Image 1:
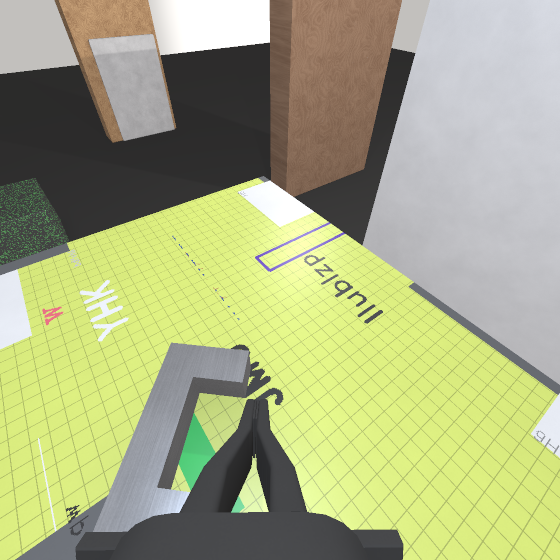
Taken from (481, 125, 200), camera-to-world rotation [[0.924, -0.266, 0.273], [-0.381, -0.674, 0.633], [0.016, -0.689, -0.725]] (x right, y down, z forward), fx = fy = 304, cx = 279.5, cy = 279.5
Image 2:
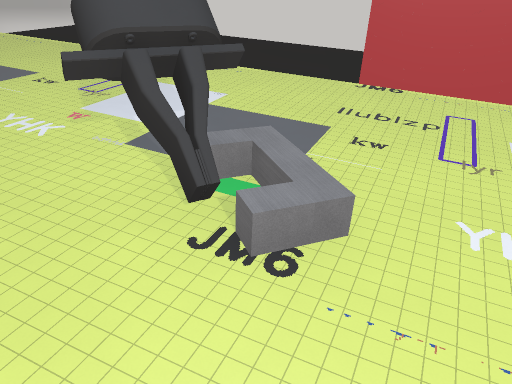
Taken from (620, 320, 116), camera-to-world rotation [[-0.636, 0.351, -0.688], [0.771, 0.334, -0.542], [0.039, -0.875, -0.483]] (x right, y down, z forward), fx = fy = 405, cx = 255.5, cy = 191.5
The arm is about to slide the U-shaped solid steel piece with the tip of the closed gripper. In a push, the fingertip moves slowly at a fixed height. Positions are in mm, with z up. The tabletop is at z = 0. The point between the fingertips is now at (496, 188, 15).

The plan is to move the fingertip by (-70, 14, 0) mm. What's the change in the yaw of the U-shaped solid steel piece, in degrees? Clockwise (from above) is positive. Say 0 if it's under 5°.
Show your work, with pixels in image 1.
The push goes from (257, 417) to (129, 442).
In image 1, it goes mostly left.
The center of mass is at (180, 432).
The push's line passes through the center of mass.
Pushing left, through the center of mass, slides it with almost no turn.
Answer: 0
